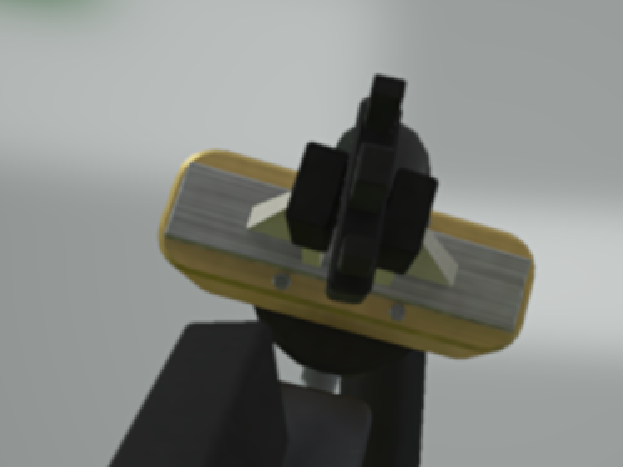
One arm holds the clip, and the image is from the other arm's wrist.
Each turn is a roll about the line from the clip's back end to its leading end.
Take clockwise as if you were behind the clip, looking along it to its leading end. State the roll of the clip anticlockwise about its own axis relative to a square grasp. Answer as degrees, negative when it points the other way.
-6
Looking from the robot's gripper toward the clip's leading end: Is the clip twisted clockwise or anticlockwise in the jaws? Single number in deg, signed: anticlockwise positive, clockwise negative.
-6
